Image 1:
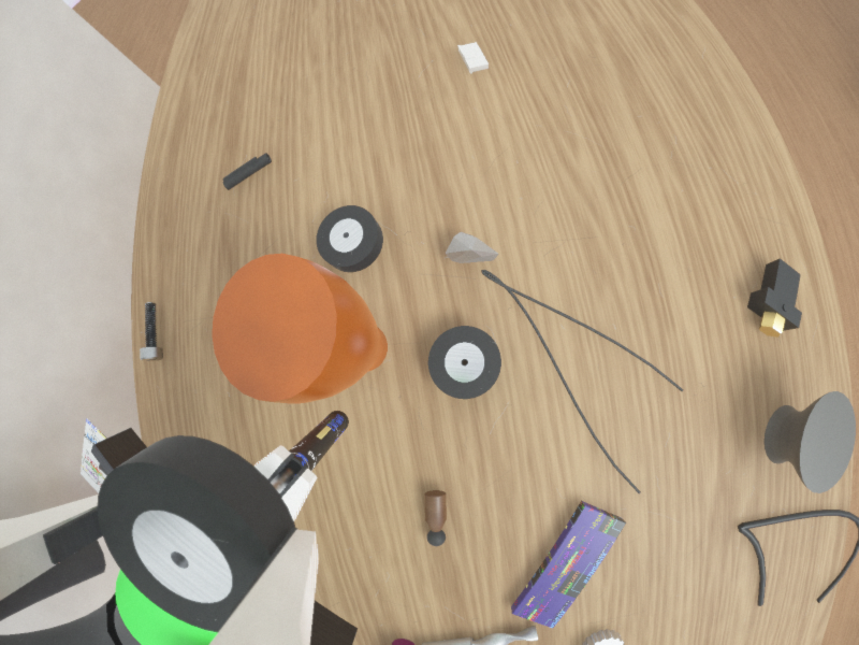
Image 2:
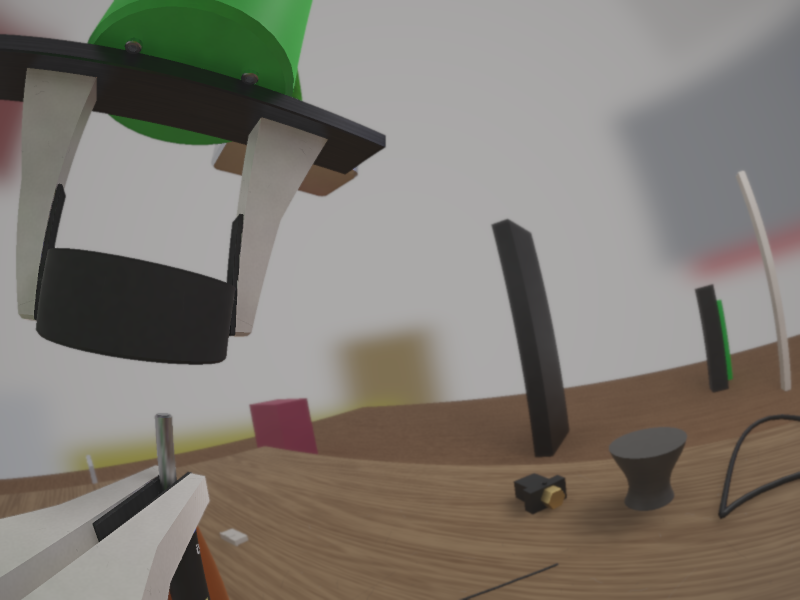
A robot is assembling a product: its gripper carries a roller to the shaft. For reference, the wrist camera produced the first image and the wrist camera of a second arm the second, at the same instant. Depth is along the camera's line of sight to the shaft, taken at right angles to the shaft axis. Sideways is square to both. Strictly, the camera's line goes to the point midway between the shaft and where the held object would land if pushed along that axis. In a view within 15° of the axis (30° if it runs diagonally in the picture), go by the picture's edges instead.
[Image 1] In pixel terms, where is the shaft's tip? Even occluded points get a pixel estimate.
(261, 502)

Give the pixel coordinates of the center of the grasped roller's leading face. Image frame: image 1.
(210, 521)

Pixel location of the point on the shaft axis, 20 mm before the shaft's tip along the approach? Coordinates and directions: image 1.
(229, 535)

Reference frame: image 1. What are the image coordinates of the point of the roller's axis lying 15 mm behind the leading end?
(183, 555)

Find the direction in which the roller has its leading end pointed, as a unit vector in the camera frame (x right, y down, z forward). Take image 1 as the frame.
[-0.06, -0.08, 0.99]

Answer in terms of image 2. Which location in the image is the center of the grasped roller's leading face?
(130, 346)

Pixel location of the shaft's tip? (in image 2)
(163, 414)

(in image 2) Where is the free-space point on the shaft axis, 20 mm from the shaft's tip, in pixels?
(164, 328)

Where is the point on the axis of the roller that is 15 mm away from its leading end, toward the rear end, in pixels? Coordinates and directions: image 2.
(139, 281)

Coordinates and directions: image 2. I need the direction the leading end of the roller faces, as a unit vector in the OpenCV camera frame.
[-0.11, 0.99, -0.12]

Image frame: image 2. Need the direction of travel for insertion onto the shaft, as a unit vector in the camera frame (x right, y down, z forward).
[-0.01, 0.99, -0.15]

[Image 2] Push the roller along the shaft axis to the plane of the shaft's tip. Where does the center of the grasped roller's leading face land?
(130, 413)

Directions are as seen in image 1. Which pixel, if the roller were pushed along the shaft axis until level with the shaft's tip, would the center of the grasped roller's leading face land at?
(236, 498)

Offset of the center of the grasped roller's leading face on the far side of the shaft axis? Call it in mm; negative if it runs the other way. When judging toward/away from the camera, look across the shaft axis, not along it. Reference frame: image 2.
-0.2

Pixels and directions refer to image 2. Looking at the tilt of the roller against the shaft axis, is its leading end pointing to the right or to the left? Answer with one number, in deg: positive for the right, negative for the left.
-4

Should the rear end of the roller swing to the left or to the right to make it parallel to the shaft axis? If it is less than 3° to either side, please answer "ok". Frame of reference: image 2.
Left

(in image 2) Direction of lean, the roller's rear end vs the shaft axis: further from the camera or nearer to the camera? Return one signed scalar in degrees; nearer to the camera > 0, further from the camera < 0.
5

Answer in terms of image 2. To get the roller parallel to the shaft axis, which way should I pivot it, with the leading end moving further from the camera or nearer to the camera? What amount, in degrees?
Nearer, 5°

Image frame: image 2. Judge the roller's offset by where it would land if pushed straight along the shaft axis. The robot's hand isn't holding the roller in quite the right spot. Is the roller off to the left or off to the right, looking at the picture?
It's off to the left.

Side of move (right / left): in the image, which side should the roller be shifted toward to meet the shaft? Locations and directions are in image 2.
Right
